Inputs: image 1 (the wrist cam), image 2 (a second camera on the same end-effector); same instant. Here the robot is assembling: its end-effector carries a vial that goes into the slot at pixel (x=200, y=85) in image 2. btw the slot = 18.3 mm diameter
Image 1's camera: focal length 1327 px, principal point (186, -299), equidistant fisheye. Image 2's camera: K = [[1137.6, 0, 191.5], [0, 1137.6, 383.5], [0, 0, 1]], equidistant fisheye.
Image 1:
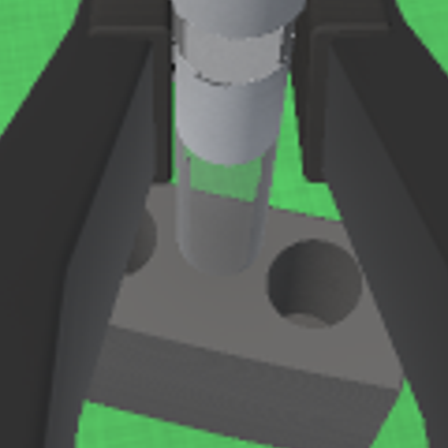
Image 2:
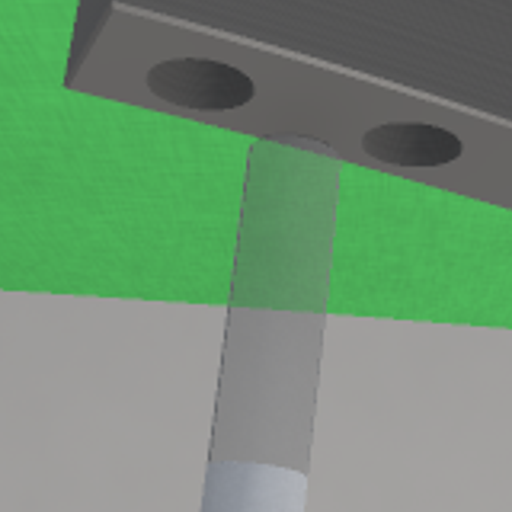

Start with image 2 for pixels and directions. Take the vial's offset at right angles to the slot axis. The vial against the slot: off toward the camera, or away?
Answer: away

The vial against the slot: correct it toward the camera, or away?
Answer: toward the camera

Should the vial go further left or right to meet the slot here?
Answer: left
